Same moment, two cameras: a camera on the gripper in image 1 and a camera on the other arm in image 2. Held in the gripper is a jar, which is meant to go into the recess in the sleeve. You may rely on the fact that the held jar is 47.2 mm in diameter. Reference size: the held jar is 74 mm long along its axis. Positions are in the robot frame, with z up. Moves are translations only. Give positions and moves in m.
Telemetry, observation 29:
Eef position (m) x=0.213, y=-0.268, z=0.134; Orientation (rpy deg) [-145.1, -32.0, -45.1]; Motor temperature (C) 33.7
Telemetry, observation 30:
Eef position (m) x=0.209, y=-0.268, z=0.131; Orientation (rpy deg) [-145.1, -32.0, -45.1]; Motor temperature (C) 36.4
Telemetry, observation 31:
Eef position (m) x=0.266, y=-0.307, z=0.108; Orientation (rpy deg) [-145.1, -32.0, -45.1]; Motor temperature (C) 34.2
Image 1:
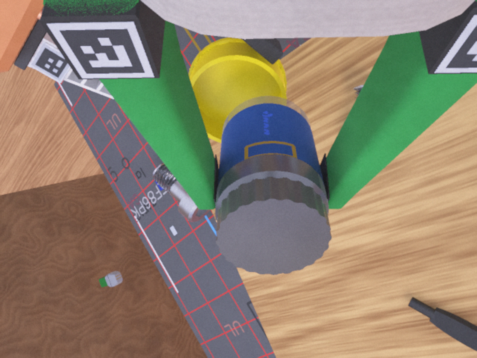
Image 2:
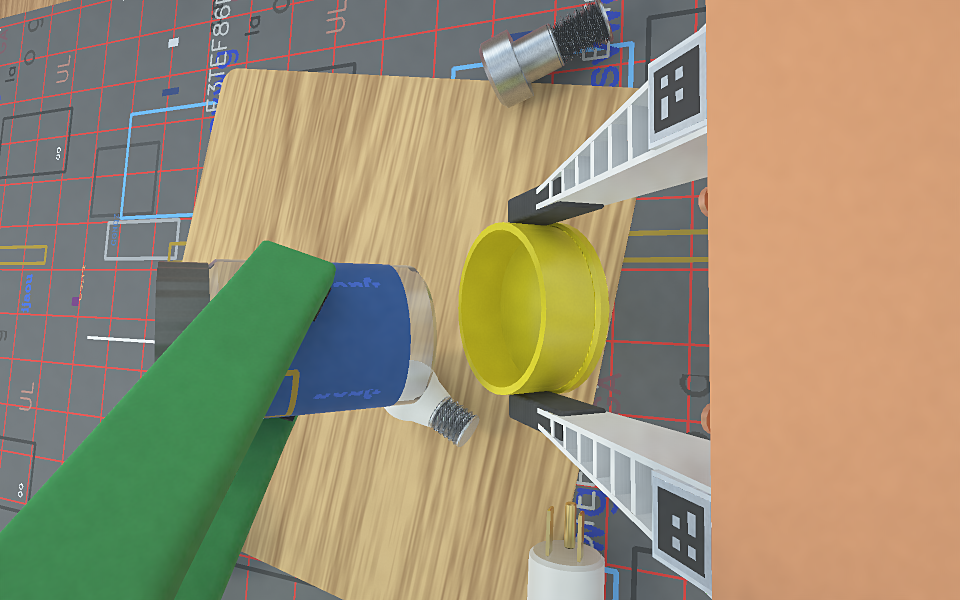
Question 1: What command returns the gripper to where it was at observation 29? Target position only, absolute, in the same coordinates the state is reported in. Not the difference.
x=0.213, y=-0.268, z=0.134

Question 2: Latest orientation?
[-145.1, -32.0, -45.1]
